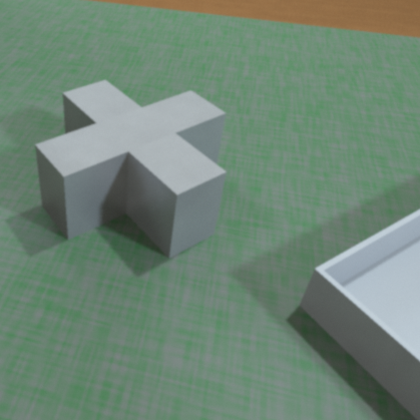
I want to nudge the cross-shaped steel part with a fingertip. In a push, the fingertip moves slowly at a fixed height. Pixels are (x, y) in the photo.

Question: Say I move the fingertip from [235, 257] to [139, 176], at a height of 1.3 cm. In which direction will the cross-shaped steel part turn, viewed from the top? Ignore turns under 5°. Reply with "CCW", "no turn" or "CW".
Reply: no turn
